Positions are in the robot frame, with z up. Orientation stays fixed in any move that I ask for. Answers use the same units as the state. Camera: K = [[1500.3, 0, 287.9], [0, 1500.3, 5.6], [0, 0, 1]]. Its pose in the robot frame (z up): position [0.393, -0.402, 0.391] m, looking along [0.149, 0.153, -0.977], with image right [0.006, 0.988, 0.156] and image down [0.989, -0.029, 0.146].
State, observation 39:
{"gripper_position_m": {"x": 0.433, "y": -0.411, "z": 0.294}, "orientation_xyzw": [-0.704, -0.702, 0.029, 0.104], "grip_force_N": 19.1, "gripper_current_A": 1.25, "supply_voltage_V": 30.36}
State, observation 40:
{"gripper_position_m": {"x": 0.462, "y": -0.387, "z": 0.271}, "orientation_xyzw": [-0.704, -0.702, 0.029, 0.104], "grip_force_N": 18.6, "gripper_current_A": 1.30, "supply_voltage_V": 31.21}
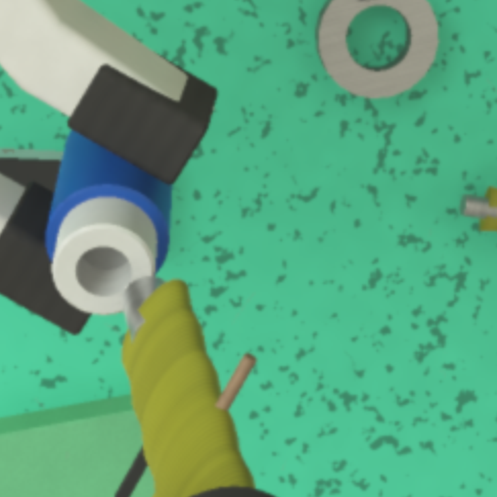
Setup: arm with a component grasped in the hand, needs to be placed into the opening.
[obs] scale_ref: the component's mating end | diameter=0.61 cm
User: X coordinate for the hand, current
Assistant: 0.462
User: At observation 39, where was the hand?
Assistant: {"x": 0.433, "y": -0.411, "z": 0.294}
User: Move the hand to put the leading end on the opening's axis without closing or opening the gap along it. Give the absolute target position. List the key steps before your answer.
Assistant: Now at {"x": 0.462, "y": -0.387, "z": 0.271}
Move by {"x": -0.003, "y": -0.005, "z": 0.000}
x: 0.462 - 0.003 = 0.459
y: -0.387 - 0.005 = -0.392
z: 0.271 + 0.000 = 0.271
Answer: {"x": 0.459, "y": -0.392, "z": 0.271}
